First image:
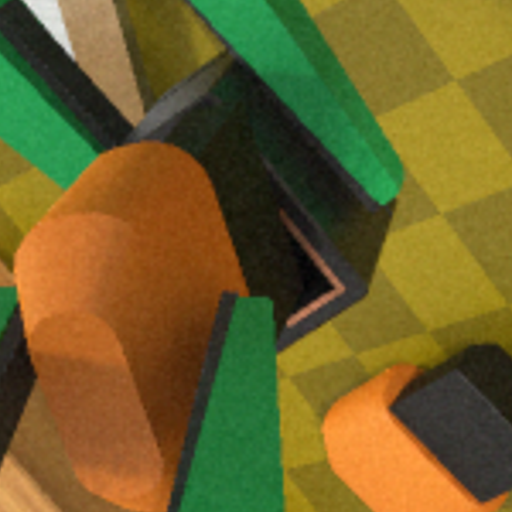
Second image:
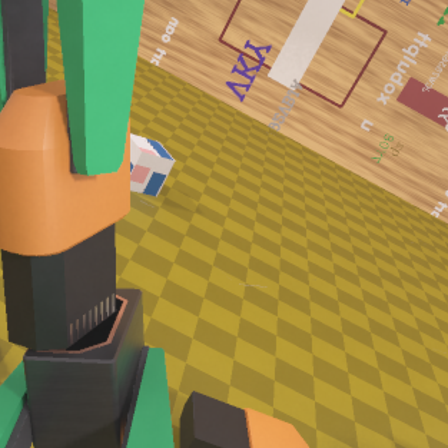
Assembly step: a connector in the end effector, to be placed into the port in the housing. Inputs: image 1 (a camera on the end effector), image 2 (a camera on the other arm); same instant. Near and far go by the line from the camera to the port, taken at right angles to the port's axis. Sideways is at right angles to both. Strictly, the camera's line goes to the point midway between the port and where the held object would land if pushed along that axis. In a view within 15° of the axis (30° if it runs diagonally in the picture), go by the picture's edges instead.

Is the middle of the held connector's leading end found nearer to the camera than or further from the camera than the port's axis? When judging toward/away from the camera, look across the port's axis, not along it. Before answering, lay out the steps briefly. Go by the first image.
The first image: leading end at (229, 202), port at (233, 233)
The second image: leading end at (70, 323), port at (87, 319)
Let g be the gap along the axis, d the offset away from the first image's camera, and s the offset to the right in the first image
s ≈ -1.8 mm
In the first image it looks -2.4 mm out along the axis: 0.44 g + 0.9 d + 0.01 s = -2.4
In the second image it looks -0.3 mm out along the axis: 0.88 g + 0.06 d + 0.47 s = -0.3
Solving: g = 0.8 mm, d = -3.1 mm
Final answer: nearer
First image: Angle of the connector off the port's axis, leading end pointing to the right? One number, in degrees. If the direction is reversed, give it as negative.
1
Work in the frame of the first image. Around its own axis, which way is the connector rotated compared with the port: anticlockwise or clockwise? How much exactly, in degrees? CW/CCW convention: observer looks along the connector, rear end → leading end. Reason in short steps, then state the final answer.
Across its leading end, its midline runs from (197, 107) to (260, 293)
Matched to the port, that would run from (165, 122) to (292, 280)
So it's rolled about 21° clockwise
Final answer: clockwise, 21°
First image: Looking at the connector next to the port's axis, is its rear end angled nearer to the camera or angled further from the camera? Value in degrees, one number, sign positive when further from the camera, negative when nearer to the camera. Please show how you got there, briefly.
If it were straight, the connector would be seen about 25° from end-on
It's seen about 27° from end-on
Its rear end leans 27 - 25 = 2° further from the camera, so its leading end points nearer to the camera
Final answer: 2
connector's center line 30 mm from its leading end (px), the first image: (131, 352)
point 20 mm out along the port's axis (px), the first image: (181, 325)
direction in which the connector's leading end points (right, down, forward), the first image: [0.16, -0.31, 0.94]
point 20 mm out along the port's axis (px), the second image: (79, 207)
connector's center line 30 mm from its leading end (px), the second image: (62, 144)
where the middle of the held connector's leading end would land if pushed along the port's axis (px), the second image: (70, 327)
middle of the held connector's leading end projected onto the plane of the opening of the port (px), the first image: (231, 199)
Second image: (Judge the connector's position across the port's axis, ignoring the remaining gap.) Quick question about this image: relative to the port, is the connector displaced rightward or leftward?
It's displaced leftward.
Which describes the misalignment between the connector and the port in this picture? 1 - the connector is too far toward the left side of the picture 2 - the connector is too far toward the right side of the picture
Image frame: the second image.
1
